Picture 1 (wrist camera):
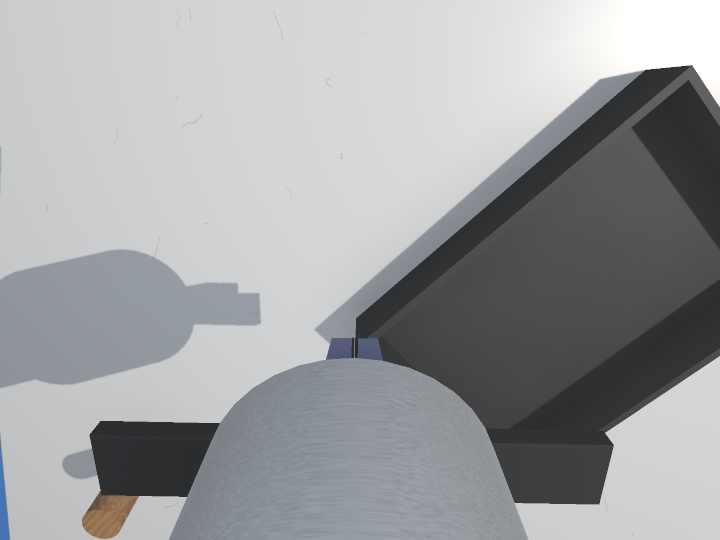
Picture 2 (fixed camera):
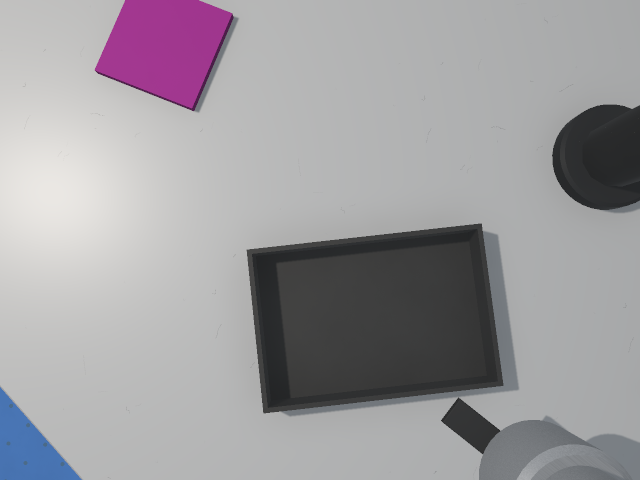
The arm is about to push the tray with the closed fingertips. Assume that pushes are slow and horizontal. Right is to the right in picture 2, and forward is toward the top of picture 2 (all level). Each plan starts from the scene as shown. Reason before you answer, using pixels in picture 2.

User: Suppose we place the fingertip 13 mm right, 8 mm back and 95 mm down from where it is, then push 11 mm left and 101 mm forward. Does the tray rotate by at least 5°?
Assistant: Center of mass: [371, 315]
Path: [481, 426] to [465, 306]
Looking along the push, its line passes 82 mm right of the center of mass.
Pushing on the right turns it counterclockwise.
Answer: Yes

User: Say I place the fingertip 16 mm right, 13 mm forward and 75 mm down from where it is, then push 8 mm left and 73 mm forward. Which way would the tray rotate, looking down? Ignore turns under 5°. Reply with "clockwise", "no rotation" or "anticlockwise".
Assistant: Center of mass: [371, 315]
Path: [491, 406] to [479, 316]
Looking along the push, its line passes 87 mm right of the center of mass.
Pushing on the right turns it counterclockwise.
Answer: anticlockwise

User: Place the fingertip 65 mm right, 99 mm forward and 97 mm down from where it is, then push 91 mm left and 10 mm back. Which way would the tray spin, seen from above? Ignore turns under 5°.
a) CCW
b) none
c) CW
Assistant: Center of mass: [371, 315]
Path: [539, 299] to [434, 311]
Looking along the push, its line passes 2 mm left of the center of mass.
That leaves almost no lever to turn it.
Answer: b
